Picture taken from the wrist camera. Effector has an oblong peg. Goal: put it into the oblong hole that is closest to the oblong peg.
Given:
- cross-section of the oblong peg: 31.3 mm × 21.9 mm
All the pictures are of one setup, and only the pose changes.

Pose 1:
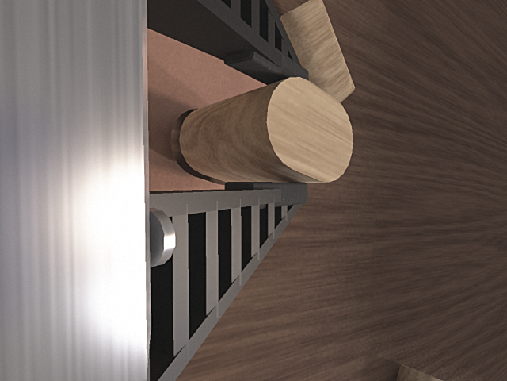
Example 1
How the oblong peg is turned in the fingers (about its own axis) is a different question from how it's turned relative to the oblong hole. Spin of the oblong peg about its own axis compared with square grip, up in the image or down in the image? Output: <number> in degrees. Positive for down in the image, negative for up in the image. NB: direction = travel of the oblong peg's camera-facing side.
-15.4
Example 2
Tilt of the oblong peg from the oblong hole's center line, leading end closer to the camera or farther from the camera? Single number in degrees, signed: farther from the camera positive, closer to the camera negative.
-0.2

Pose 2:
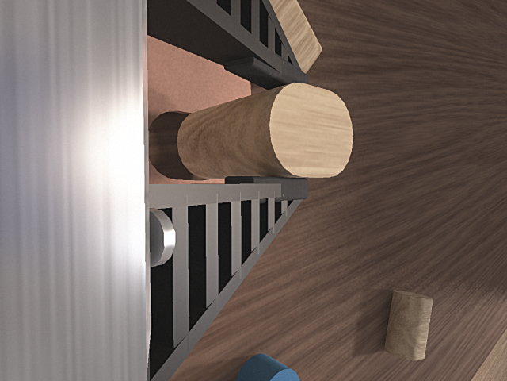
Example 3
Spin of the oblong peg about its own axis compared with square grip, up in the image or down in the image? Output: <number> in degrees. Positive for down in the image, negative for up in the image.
0.0

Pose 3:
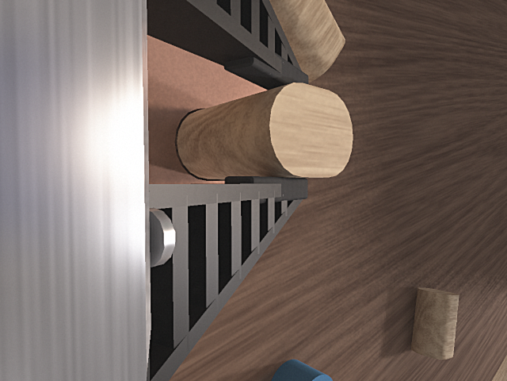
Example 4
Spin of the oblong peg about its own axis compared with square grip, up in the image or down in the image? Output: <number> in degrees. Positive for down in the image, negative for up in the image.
0.0
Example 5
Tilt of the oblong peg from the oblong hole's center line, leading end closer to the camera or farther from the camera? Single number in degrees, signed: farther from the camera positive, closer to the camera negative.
0.0

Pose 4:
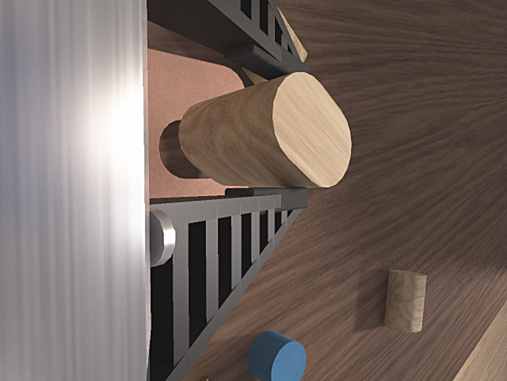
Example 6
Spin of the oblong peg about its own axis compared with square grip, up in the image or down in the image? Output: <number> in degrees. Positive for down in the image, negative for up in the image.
-31.9
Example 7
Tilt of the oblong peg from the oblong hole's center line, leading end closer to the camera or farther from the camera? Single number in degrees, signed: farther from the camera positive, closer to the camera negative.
-0.4

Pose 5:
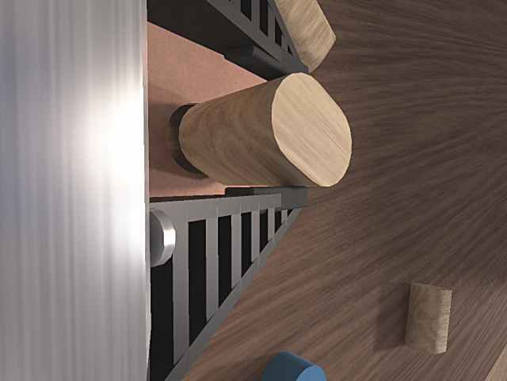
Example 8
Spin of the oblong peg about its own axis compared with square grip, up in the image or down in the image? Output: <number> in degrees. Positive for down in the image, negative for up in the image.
-29.3
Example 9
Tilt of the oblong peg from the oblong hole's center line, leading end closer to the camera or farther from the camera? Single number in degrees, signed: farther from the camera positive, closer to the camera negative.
0.0

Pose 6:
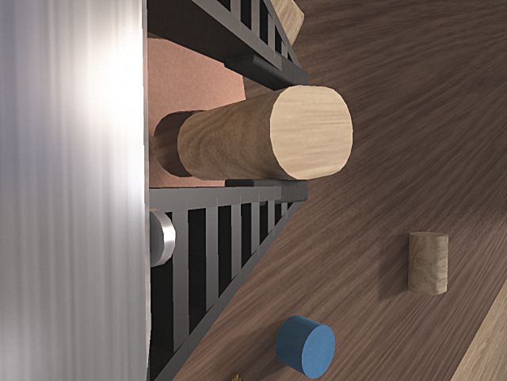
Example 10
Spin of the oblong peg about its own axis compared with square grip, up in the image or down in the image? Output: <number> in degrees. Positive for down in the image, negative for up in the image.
8.0
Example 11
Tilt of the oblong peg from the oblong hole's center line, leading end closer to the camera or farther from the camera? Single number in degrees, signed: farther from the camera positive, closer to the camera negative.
-0.6

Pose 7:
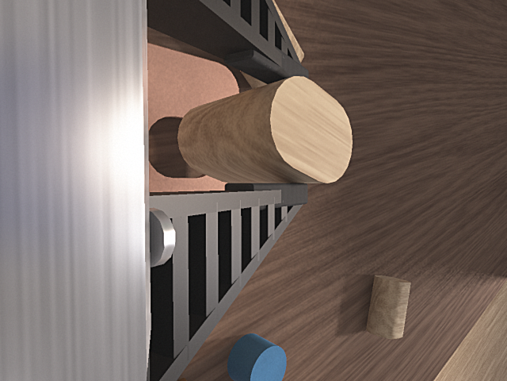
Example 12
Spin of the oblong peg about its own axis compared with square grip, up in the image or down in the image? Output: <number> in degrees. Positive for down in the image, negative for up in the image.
-18.1
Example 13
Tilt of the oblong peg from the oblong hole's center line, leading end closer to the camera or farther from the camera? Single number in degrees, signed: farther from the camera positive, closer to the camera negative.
1.1

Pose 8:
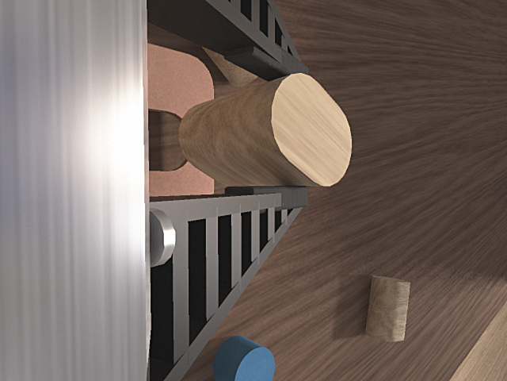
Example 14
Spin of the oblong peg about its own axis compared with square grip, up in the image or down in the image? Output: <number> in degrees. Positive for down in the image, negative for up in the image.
-28.0
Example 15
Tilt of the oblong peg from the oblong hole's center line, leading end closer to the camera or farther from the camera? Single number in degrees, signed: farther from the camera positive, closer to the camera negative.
0.0
